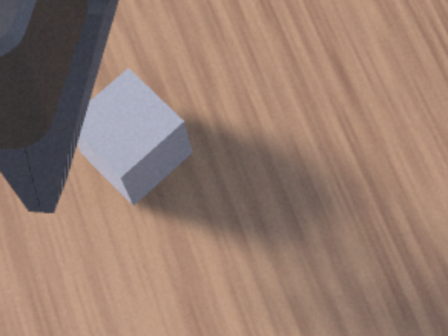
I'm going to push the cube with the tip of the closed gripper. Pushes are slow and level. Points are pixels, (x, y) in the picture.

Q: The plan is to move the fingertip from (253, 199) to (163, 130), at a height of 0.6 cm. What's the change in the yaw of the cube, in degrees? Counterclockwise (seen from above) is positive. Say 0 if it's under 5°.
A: 49
